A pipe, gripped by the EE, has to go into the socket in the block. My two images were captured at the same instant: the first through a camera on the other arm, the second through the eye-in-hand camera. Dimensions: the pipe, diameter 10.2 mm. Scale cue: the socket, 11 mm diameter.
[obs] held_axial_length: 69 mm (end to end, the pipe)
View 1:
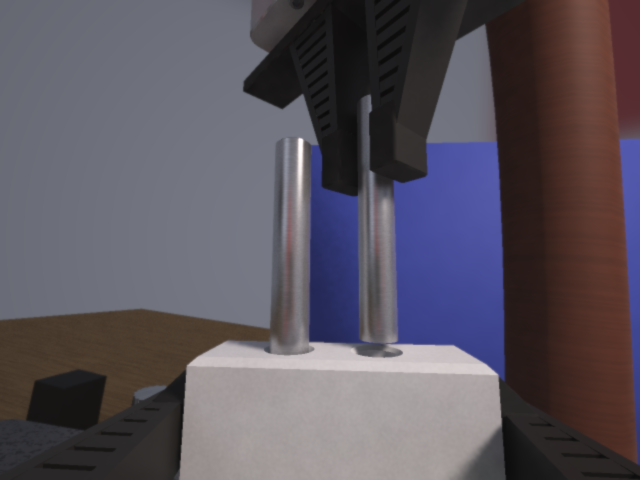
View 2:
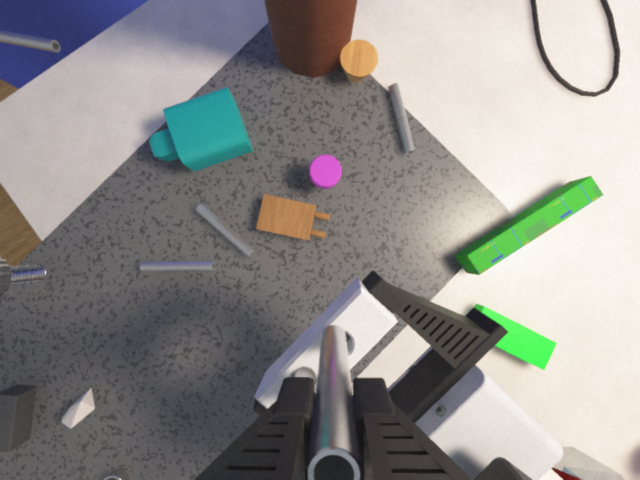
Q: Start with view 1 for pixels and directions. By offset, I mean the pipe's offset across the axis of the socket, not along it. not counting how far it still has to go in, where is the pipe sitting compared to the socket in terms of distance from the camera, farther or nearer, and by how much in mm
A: farther, 4.5 mm
